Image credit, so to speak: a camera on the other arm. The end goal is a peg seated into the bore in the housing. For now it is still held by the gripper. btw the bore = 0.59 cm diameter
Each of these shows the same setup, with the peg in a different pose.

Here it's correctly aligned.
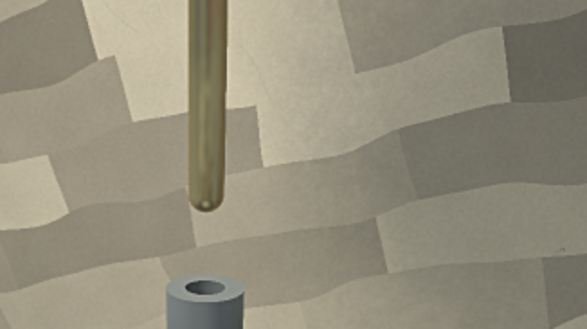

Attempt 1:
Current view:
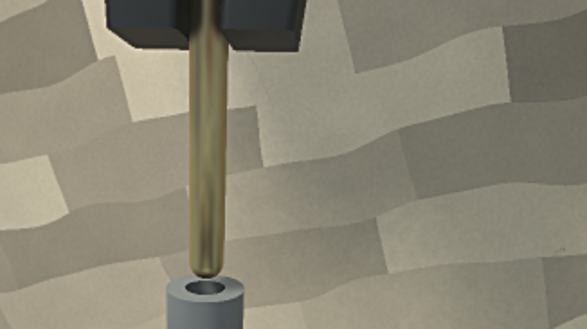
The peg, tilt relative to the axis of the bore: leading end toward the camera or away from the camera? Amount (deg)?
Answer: 0.0 degrees

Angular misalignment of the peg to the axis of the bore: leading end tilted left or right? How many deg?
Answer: 0.0 degrees

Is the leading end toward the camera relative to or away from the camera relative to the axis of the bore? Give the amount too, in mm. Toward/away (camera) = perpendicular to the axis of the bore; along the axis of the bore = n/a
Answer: 0 mm

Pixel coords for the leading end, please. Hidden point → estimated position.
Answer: [206, 277]

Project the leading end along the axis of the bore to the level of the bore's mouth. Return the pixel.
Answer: [206, 287]

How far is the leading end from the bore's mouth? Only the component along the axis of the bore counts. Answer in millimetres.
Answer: 1 mm

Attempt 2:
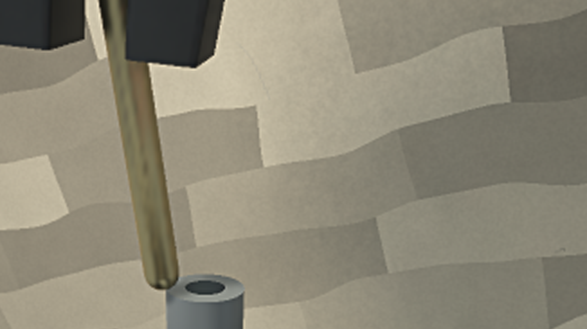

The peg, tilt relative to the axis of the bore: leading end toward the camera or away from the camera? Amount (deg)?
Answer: toward, 2.4 degrees

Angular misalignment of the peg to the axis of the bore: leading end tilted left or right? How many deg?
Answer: right, 7.9 degrees

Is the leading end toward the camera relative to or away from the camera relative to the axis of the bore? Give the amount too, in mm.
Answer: toward, 2 mm

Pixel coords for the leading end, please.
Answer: [164, 289]

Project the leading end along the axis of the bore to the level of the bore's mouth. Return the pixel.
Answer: [164, 292]

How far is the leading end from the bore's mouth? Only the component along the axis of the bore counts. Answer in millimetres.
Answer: 1 mm

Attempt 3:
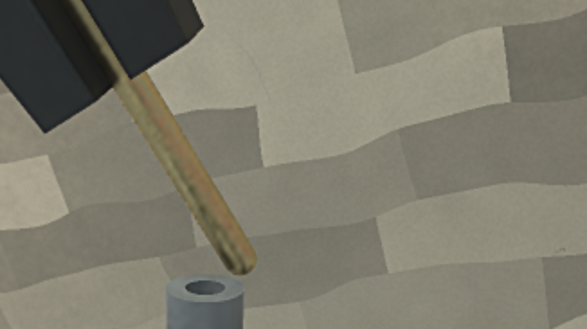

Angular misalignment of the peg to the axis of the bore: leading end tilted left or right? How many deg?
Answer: right, 31.7 degrees

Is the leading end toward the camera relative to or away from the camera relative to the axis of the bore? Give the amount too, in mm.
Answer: away, 4 mm

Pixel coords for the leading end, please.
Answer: [248, 272]

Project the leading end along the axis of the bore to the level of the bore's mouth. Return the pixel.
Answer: [248, 279]

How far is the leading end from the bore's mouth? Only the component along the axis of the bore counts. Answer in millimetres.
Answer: 1 mm

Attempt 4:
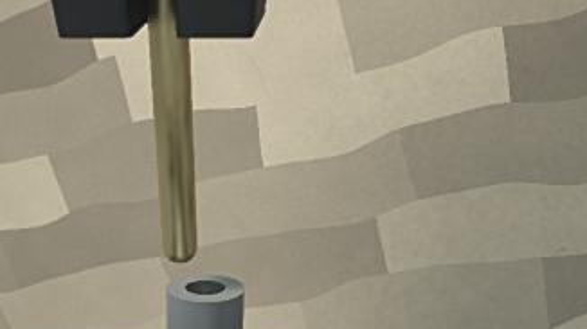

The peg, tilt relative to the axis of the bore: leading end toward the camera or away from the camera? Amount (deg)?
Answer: away, 7.4 degrees

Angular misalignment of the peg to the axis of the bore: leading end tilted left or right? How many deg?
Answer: right, 2.3 degrees

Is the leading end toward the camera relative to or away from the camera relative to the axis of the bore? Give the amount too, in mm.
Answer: 0 mm

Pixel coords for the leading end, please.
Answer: [180, 261]

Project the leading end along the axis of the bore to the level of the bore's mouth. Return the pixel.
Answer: [180, 288]

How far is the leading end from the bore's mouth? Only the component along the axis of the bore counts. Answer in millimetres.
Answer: 4 mm

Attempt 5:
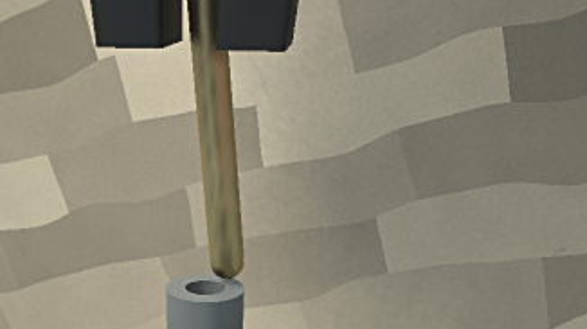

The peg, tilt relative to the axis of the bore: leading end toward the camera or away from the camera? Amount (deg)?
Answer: toward, 6.6 degrees

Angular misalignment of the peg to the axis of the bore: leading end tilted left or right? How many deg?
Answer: right, 5.7 degrees

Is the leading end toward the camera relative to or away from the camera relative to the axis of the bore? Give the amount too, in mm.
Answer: away, 2 mm

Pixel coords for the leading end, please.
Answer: [228, 278]

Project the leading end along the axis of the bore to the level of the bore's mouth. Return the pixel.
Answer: [228, 282]

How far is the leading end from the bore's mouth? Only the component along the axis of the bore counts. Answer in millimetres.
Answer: 1 mm

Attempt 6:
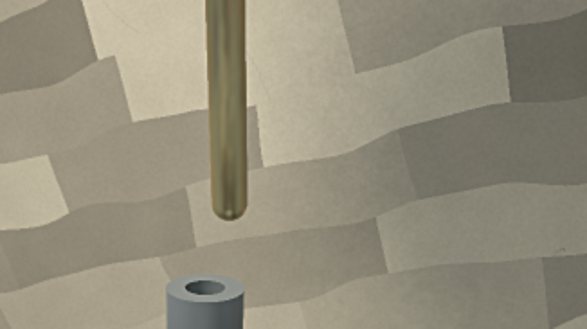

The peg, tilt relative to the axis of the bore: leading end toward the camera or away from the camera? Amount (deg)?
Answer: away, 1.9 degrees

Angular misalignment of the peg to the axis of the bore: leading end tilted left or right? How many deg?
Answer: right, 2.4 degrees

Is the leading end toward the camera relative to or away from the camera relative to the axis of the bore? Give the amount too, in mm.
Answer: away, 1 mm

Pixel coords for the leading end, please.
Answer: [229, 220]

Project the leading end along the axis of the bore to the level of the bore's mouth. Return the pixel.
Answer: [228, 286]

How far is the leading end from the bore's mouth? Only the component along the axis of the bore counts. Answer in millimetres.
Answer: 10 mm

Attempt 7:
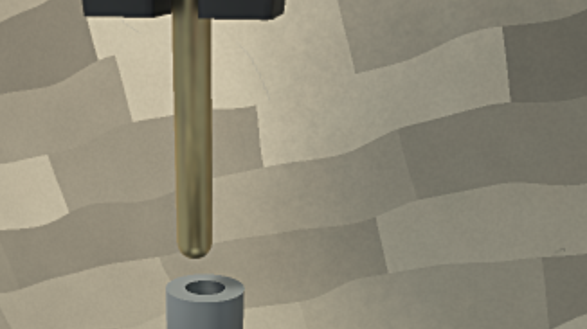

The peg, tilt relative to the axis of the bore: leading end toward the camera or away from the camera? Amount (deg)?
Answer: away, 0.3 degrees

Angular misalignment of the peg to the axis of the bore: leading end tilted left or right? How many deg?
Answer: right, 1.0 degrees

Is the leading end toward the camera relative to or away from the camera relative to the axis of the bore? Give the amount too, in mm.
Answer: 0 mm

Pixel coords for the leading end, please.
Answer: [194, 258]

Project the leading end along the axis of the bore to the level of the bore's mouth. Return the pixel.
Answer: [194, 287]

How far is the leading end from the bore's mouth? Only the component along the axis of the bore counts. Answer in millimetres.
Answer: 5 mm
